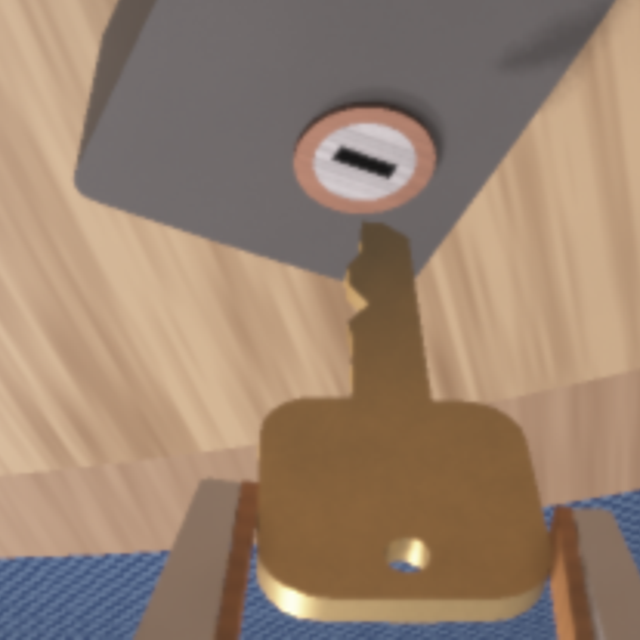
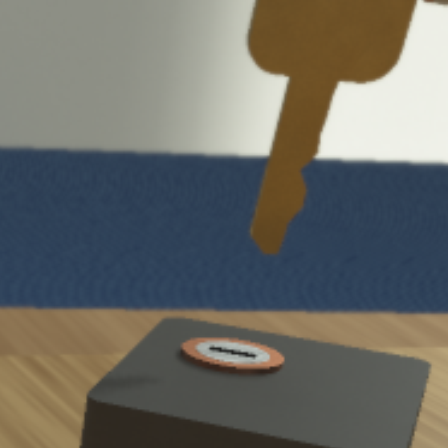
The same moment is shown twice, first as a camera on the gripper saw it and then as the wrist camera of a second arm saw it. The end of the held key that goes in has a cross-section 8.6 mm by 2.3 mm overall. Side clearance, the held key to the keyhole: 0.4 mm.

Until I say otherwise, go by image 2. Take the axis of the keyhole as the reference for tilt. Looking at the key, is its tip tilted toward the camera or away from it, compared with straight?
away
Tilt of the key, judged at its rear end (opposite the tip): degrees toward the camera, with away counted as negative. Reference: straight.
8.8°
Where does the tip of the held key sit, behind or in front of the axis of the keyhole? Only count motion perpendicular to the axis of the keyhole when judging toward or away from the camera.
in front
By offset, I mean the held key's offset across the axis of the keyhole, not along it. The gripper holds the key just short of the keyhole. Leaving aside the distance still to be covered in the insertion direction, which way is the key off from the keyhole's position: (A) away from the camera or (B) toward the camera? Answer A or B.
B
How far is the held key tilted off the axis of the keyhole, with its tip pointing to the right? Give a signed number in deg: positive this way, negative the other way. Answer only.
-3.6
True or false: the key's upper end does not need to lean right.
true
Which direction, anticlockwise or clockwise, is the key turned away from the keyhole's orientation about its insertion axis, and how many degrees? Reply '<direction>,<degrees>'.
anticlockwise,20.7
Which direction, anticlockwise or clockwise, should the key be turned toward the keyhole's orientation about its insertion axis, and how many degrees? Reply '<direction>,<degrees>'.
clockwise,20.7
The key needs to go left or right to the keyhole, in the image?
Left
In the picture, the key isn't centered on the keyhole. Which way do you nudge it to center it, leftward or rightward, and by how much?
Leftward, 3.4 mm
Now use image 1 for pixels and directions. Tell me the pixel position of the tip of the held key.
(371, 229)
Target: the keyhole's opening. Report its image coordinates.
(364, 162)
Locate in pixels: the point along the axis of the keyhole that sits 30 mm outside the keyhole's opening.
(379, 319)
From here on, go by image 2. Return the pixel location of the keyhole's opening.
(232, 352)
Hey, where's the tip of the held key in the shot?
(269, 251)
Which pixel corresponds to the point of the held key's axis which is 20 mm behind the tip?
(296, 148)
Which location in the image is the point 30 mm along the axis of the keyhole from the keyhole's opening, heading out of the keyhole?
(260, 203)
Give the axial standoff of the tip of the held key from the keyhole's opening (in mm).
22.7 mm
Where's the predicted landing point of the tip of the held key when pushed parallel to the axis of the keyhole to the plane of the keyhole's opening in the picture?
(247, 366)
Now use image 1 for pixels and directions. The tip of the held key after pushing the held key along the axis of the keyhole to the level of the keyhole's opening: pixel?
(360, 115)
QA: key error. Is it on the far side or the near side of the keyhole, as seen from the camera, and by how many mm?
Near side, 8.8 mm
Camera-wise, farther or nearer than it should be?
Nearer
